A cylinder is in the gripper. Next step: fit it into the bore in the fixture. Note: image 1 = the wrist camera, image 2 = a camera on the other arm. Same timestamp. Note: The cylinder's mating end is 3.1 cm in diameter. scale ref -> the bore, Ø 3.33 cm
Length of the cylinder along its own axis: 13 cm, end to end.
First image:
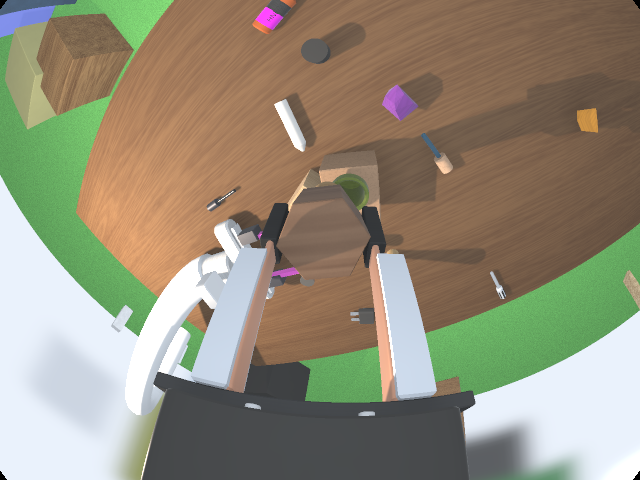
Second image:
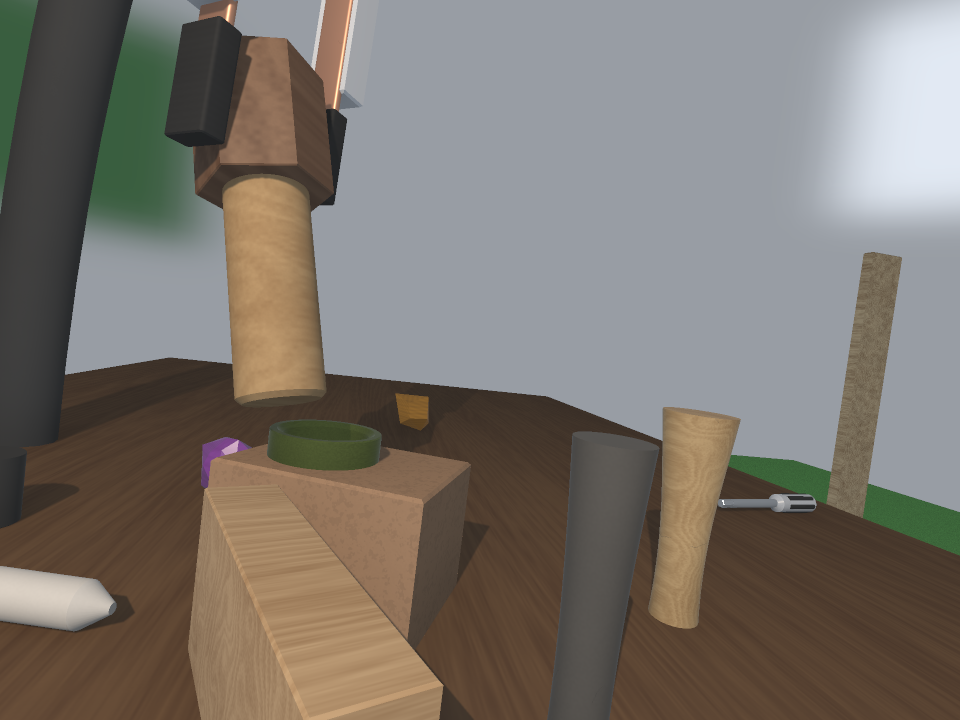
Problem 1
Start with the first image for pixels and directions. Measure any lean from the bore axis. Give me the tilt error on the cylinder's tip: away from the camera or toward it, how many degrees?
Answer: Away from the camera, 18°

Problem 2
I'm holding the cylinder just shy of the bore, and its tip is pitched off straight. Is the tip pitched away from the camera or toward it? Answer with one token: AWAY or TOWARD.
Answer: AWAY

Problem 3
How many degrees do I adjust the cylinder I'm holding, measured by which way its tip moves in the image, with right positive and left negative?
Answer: 3°

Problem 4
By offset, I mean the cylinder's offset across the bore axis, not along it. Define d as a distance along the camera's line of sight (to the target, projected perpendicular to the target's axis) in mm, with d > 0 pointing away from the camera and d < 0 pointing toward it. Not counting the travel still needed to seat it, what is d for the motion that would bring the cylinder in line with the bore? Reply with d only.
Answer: 1.9

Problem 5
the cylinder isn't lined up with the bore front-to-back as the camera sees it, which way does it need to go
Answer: back, away from the camera

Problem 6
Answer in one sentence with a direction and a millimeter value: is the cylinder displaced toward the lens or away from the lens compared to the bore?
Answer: It is displaced 1.9 mm toward the lens.

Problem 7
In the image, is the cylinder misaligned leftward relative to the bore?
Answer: Yes

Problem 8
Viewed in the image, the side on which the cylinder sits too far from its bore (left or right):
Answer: Left

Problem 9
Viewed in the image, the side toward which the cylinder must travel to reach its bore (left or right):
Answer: Right
